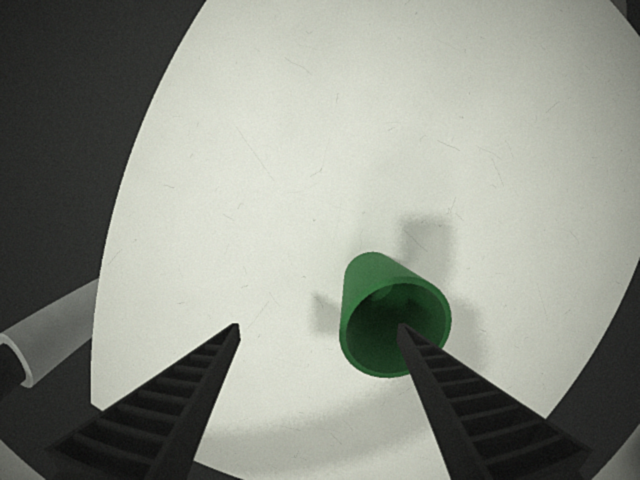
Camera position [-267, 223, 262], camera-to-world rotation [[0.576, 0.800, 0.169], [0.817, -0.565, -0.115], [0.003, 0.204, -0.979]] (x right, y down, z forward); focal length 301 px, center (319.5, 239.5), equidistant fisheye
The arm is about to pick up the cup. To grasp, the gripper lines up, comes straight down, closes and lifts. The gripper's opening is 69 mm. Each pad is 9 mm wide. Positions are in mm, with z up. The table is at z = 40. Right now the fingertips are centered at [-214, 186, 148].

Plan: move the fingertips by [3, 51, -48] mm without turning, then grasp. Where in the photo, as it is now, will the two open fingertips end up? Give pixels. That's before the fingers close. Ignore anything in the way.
[334, 247] and [450, 247]

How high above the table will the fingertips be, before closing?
60 mm

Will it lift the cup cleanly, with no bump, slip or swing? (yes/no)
no
